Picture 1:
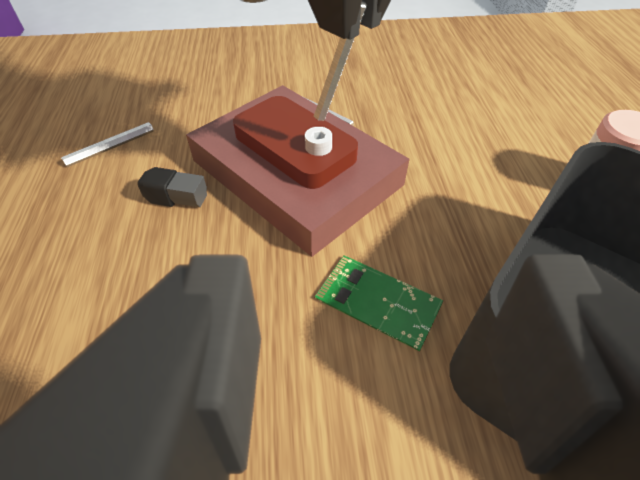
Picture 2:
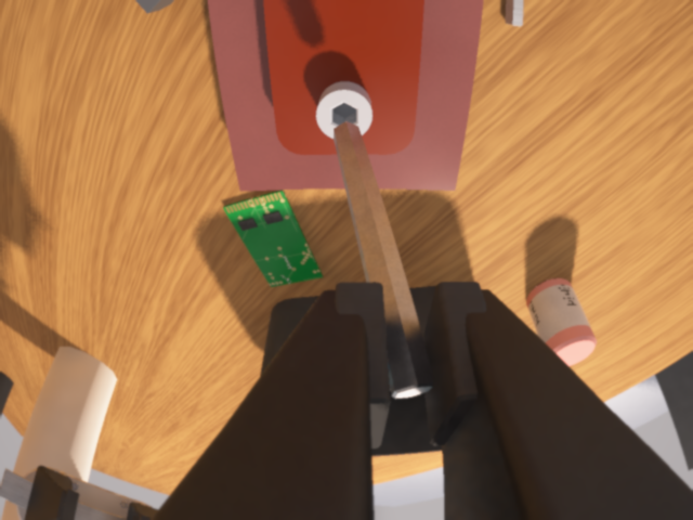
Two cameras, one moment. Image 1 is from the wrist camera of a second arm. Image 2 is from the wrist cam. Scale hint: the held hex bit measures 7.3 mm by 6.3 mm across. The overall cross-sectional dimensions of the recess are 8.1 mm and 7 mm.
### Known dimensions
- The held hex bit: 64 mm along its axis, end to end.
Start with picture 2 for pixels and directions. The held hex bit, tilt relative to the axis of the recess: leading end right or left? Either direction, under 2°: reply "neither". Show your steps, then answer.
Leading end at (345, 132)
50 mm back along its center line: (394, 312)
If it were straight, that would be at (338, 275)
The difference has a component of 62.3 px right
At about 6.44 px/mm, that's 62.3 / 6.44 = 9.7 mm
Its back end leans asin(9.7 / 50) = 11° that way, so its leading end points left
=> left

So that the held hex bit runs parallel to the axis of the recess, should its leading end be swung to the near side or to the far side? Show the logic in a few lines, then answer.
Leading end at (345, 132)
50 mm back along its center line: (394, 312)
If it were straight, that would be at (338, 275)
The difference has a component of 44.4 px to the far side
At about 4.25 px/mm, that's 44.4 / 4.25 = 10.4 mm
Its back end leans asin(10.4 / 50) = 12° that way, so its leading end points to the near side
=> far side

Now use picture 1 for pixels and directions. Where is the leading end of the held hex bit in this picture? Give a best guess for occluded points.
(319, 117)

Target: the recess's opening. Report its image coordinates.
(318, 134)

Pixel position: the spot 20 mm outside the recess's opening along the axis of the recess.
(318, 104)

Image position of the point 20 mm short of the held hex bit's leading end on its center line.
(330, 86)

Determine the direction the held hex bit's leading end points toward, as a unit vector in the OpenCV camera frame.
[-0.28, 0.58, 0.76]

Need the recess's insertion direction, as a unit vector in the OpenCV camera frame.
[0.00, 0.64, 0.77]

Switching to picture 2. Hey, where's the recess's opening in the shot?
(344, 116)

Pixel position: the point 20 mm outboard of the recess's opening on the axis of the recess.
(342, 146)

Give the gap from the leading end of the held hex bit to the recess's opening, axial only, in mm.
11.6

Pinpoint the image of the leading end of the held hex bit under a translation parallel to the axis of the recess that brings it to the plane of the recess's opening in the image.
(346, 116)

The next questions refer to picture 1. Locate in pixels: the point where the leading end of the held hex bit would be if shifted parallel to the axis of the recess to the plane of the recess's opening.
(319, 134)
